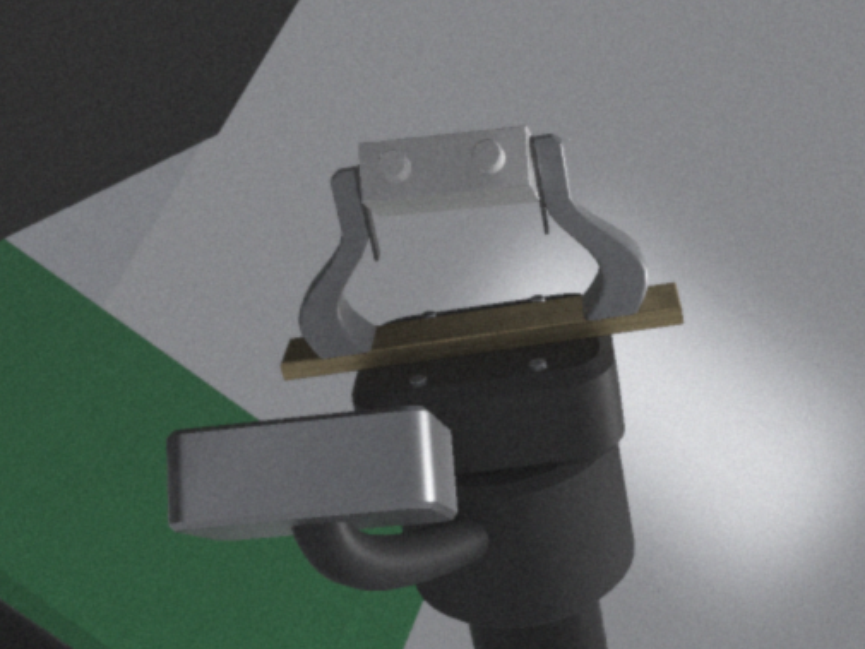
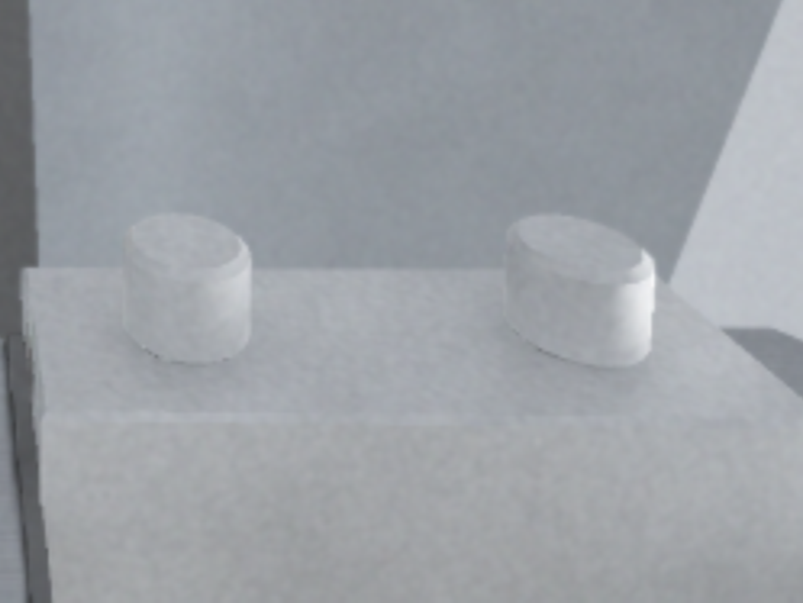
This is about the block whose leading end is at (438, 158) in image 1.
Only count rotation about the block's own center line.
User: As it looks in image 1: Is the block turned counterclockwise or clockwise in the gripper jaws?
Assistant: clockwise

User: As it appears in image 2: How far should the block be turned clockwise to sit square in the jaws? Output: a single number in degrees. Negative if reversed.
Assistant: -4.0

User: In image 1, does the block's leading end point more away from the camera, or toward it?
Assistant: toward

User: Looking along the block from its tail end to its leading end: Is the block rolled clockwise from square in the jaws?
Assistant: no

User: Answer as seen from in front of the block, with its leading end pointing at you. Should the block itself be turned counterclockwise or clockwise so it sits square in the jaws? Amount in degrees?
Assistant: 4.0° counterclockwise
